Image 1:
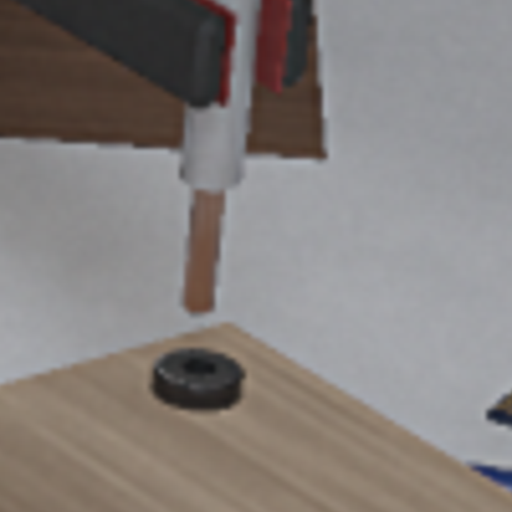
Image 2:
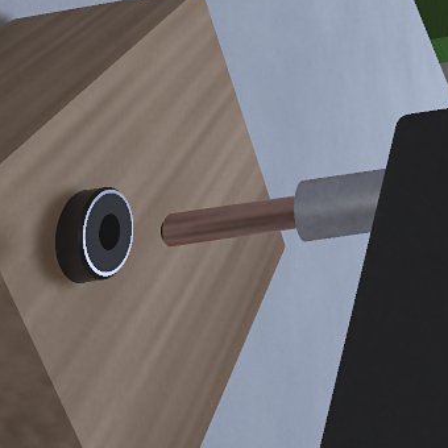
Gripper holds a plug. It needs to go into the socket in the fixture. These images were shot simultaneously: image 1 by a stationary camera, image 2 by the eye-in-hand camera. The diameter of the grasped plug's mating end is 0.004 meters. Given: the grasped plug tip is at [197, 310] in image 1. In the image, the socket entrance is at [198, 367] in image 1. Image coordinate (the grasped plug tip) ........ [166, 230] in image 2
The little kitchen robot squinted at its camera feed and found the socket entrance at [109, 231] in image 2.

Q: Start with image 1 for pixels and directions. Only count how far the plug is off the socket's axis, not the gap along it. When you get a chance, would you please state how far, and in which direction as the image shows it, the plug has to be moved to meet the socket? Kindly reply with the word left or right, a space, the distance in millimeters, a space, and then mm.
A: right 0.9 mm
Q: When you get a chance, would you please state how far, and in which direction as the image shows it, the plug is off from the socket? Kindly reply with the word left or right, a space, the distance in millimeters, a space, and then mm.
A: left 0.9 mm
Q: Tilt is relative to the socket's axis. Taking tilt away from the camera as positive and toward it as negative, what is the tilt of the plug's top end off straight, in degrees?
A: -2°
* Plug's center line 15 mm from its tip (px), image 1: [208, 199]
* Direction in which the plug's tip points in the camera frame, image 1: [-0.01, 0.86, 0.51]
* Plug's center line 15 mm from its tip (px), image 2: [281, 214]
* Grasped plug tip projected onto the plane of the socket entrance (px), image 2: [108, 239]
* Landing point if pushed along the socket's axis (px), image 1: [191, 366]
